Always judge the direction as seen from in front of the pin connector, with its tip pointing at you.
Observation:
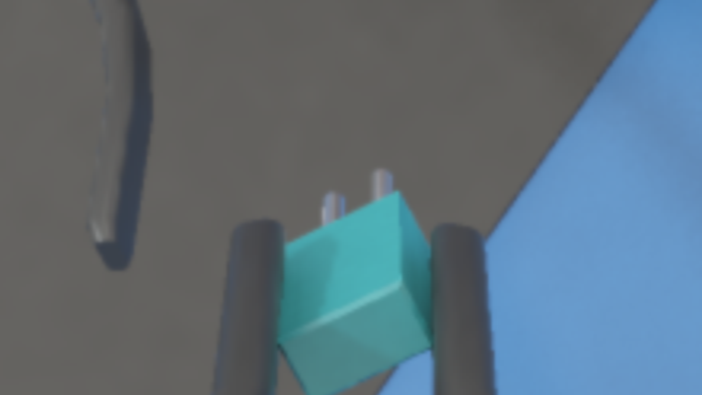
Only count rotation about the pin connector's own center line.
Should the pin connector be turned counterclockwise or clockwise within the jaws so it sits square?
counterclockwise
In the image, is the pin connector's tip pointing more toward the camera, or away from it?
away
